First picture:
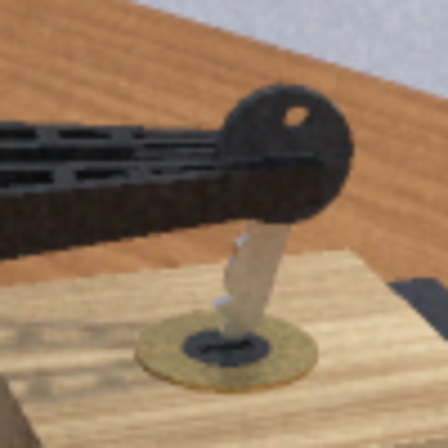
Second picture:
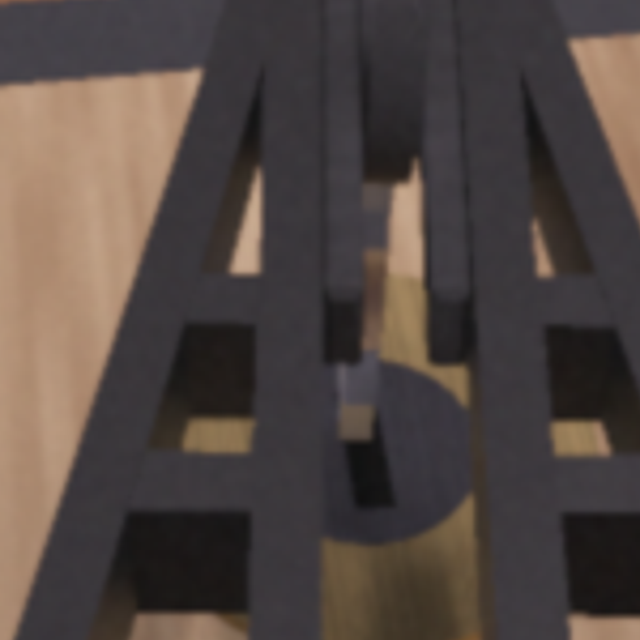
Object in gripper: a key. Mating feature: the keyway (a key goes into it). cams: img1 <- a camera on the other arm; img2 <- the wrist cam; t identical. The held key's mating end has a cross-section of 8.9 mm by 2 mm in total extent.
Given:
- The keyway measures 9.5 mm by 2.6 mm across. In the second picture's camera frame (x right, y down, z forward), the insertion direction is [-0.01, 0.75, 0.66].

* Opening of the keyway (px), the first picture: [226, 347]
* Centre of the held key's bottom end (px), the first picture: [228, 335]
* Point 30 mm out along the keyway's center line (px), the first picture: [231, 169]
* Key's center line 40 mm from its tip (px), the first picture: [300, 101]
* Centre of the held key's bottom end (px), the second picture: [354, 426]
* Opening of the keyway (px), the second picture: [365, 448]
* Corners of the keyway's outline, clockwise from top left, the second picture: [334, 392], [373, 388], [396, 507], [355, 511]
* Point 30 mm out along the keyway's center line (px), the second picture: [381, 119]
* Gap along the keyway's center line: 1.8 mm
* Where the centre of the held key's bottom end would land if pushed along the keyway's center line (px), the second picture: [353, 443]
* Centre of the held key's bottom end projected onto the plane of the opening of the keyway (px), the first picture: [227, 345]

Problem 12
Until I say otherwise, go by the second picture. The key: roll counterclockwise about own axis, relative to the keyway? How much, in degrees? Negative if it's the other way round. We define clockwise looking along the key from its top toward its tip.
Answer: -8

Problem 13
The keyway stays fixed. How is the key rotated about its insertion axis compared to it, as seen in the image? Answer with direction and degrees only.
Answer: clockwise 8 degrees

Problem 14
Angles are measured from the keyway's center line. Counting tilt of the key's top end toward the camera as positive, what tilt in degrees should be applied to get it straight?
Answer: 14°

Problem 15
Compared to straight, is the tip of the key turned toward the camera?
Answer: Yes

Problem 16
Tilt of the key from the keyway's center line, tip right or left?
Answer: Left

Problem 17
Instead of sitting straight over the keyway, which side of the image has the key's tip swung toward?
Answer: Left
